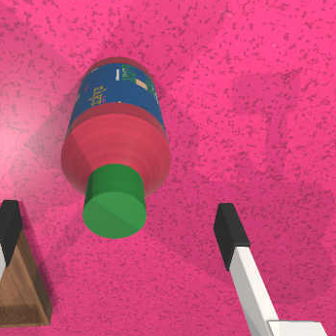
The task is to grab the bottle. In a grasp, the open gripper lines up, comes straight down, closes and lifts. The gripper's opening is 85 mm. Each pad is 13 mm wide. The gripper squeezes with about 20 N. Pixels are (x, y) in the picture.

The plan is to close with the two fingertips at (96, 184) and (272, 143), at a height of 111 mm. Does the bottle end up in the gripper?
No.
